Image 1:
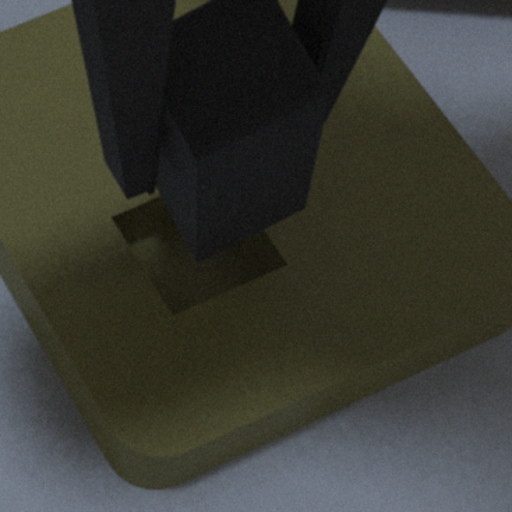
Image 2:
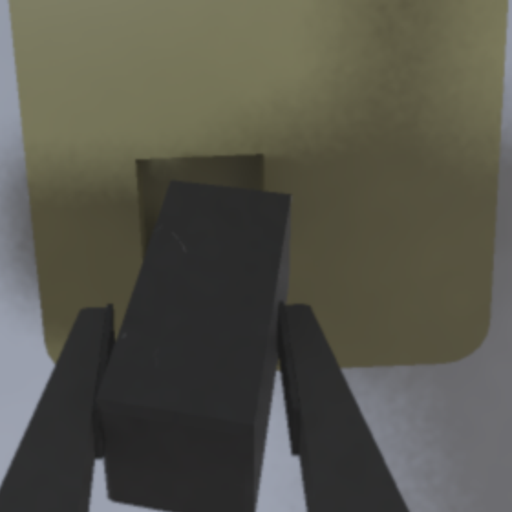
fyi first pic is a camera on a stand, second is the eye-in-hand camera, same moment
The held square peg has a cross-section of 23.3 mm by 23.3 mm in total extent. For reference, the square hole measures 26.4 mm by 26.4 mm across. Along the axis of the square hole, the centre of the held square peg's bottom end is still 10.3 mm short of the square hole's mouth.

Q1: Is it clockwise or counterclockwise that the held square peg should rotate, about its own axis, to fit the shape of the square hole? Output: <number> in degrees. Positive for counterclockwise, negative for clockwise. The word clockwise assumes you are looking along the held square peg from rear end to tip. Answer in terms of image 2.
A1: 2
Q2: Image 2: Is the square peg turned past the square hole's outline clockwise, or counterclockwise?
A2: clockwise
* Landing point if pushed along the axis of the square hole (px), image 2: (229, 200)
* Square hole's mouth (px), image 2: (202, 212)
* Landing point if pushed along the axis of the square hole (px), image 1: (217, 220)
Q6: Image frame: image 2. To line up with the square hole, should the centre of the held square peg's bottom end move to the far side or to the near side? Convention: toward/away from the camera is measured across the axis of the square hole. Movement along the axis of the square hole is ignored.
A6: Far side
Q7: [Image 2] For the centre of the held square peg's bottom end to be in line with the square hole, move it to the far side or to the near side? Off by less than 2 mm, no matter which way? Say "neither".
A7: Far side
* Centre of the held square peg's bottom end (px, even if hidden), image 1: (223, 188)
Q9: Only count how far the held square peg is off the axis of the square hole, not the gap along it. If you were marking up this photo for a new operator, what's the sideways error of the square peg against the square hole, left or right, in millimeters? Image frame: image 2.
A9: Right, 5.9 mm
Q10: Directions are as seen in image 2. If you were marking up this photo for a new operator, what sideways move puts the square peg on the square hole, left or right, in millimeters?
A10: Left, 5.9 mm
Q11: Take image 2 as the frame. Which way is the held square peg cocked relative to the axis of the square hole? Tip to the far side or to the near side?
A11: Near side
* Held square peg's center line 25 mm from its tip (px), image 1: (226, 132)
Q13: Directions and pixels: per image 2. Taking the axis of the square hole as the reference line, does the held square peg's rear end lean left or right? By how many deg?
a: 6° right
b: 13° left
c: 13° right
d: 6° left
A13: b
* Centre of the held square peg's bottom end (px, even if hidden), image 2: (231, 229)
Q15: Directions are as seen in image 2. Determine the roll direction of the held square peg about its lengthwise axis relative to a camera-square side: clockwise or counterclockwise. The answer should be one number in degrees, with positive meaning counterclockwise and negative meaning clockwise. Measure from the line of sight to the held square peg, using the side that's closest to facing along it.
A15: 10
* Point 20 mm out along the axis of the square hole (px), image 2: (203, 272)
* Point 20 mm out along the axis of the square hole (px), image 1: (210, 178)
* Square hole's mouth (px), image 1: (198, 240)
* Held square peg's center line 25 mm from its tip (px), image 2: (207, 332)
